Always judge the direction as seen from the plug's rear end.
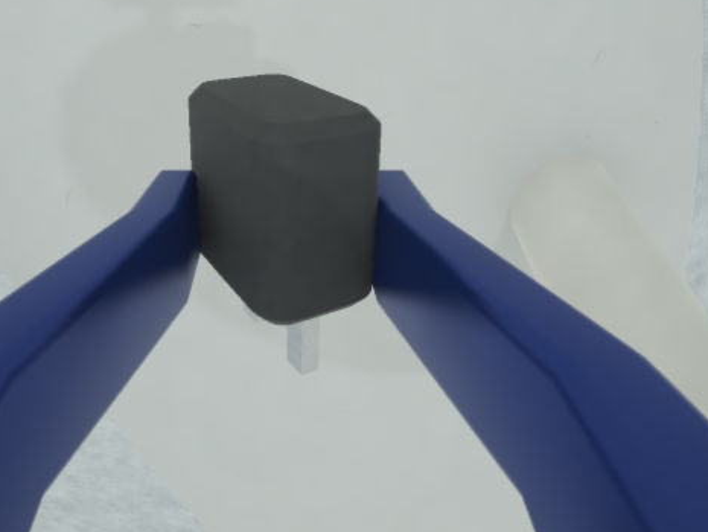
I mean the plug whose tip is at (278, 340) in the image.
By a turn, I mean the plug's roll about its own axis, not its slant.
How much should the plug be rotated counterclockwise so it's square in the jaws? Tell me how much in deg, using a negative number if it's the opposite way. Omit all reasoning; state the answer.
-28
